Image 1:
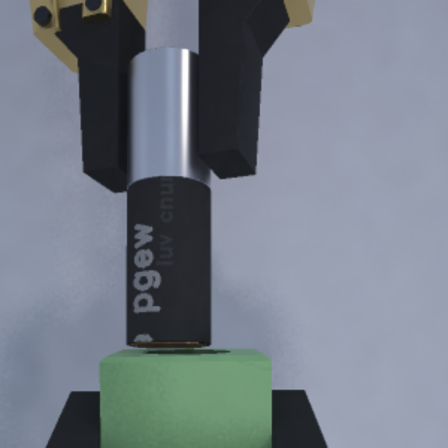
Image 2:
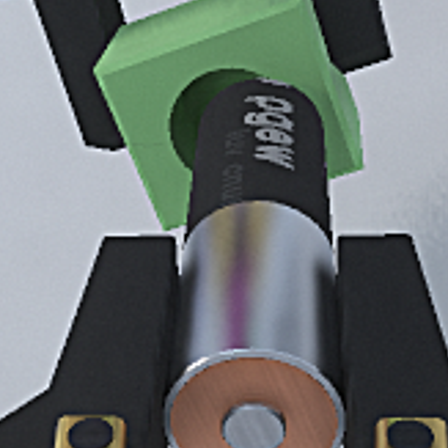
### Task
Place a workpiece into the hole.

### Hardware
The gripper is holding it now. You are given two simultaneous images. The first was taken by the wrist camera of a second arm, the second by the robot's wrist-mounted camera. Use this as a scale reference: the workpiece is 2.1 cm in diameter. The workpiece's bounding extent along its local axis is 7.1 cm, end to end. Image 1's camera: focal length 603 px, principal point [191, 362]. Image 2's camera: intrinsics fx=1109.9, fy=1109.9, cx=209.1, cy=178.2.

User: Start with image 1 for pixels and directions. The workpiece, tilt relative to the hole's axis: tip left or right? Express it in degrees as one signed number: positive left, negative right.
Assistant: +1

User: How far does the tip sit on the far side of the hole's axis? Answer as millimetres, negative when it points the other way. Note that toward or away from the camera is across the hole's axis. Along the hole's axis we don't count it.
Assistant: +2

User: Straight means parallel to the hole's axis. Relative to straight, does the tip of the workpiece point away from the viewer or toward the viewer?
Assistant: toward

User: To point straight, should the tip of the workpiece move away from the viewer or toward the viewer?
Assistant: away

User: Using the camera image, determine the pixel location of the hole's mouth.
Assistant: [186, 351]

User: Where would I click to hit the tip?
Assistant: [168, 346]

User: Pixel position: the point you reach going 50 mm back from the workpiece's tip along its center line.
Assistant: [169, 147]

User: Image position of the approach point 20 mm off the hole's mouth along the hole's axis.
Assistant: [185, 268]

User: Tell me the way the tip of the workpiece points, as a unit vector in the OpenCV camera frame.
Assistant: [0.00, 1.00, -0.06]

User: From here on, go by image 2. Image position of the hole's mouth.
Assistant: [232, 128]

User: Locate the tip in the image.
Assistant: [261, 134]

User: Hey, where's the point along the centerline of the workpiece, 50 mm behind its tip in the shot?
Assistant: [256, 316]

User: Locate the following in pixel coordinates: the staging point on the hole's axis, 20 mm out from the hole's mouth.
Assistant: [222, 174]

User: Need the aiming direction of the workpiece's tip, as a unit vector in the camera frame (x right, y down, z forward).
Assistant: [0.05, -0.50, 0.86]

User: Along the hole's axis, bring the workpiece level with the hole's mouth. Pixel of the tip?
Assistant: [261, 131]

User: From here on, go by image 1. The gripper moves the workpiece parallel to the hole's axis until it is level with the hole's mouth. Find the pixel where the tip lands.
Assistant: [168, 351]
